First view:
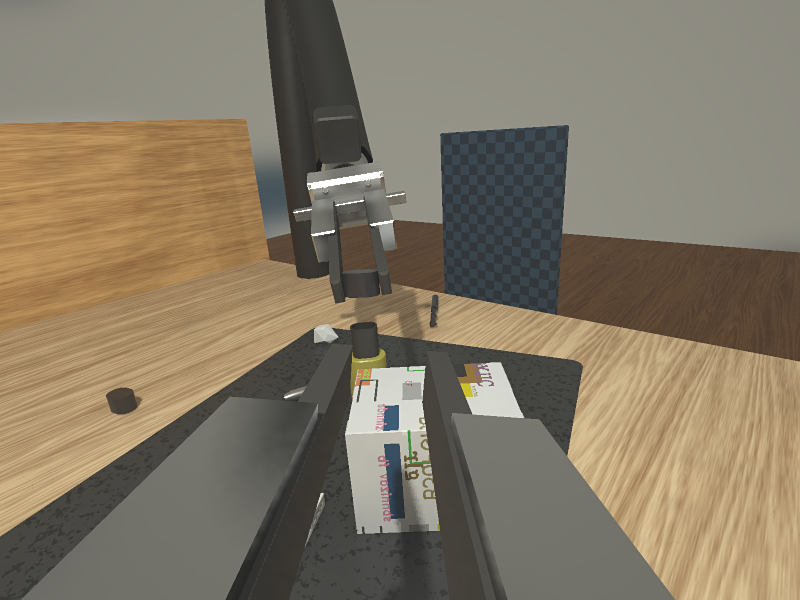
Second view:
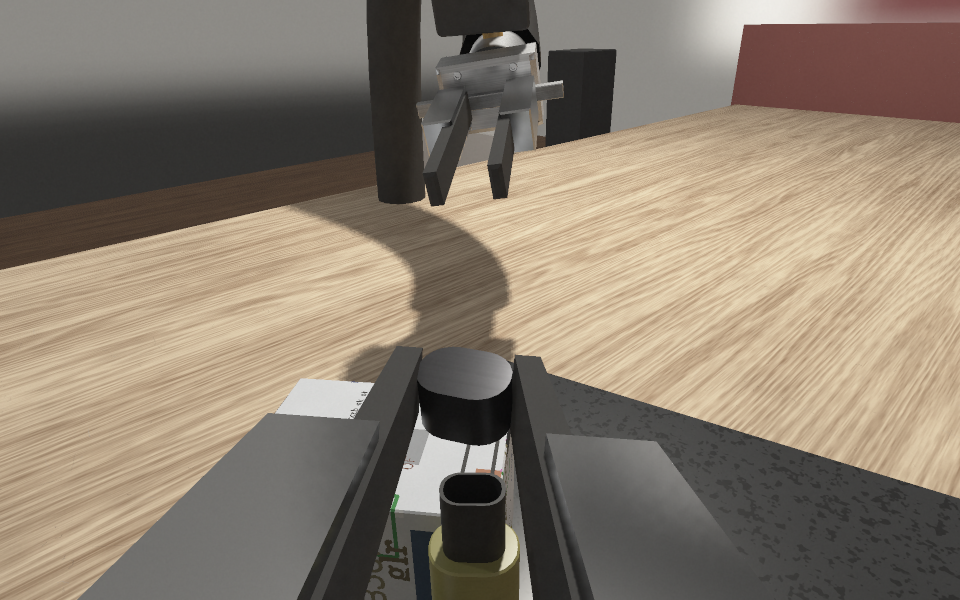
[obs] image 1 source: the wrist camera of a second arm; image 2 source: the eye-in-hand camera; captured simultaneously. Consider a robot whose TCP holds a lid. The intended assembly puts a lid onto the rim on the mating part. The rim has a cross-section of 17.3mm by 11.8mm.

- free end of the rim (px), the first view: [363, 325]
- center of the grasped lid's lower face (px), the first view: [362, 295]
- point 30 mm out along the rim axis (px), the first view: [359, 280]
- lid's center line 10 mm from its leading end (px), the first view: [360, 279]
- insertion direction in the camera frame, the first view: [0.06, 0.93, 0.35]
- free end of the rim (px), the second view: [472, 488]
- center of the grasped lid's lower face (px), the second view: [466, 417]
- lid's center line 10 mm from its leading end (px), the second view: [464, 387]
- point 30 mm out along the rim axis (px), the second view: [469, 392]
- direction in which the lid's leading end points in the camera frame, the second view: [0.03, 0.83, 0.56]
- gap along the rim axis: 0.0213 m
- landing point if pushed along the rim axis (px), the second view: [468, 483]
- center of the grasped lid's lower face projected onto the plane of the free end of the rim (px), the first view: [365, 326]
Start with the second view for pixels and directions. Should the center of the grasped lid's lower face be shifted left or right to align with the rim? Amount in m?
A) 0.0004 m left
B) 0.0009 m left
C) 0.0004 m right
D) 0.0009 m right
D
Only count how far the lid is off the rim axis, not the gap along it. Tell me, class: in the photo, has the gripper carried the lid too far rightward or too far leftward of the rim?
It has carried it too far leftward.
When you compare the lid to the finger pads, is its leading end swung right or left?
right
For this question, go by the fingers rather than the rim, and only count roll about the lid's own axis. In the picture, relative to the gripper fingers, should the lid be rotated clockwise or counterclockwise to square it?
It should be rotated counterclockwise.
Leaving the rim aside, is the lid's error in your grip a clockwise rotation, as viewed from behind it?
Yes
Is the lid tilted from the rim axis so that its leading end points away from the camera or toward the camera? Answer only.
away
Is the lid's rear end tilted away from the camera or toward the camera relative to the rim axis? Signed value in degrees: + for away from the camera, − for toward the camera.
-8
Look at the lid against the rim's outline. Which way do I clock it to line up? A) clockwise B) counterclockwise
B
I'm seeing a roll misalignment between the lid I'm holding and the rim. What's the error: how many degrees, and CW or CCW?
16° CW
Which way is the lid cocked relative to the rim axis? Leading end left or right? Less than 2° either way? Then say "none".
none
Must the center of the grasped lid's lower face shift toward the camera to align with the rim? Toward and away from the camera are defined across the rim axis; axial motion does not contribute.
yes
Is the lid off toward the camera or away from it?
away
